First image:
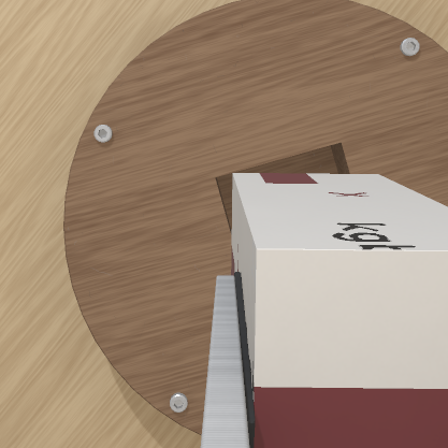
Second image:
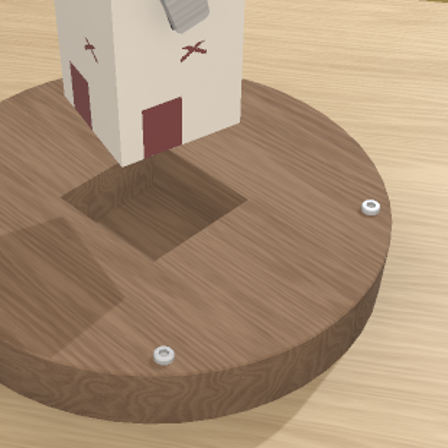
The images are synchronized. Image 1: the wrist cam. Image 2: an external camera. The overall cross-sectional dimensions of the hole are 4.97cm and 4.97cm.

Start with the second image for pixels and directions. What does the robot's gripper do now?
Tilt the held piece's rear end 3° right and 3° away from the camera, pivoting on its leading end. Twist it 16° counterclockwise, as seen from its rear end. Move the held piece 1.9 mm right and 2.2 mm toward the camera. Then guide it straight in.
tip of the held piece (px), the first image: (303, 245)
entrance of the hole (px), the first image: (295, 222)
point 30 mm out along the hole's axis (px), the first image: (308, 238)
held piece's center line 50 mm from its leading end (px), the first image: (343, 306)
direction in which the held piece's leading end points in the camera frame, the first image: [0.00, -0.06, 1.00]
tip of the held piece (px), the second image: (150, 109)
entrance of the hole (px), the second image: (153, 198)
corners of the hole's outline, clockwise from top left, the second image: (59, 197), (154, 141), (248, 199), (152, 262)
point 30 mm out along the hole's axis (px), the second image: (155, 132)
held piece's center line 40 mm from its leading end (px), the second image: (146, 7)
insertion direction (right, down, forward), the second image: [0.03, 0.68, 0.73]
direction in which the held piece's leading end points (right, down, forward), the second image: [0.08, 0.64, 0.76]
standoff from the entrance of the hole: 38.0 mm
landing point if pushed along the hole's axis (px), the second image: (148, 194)
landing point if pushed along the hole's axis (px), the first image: (288, 224)
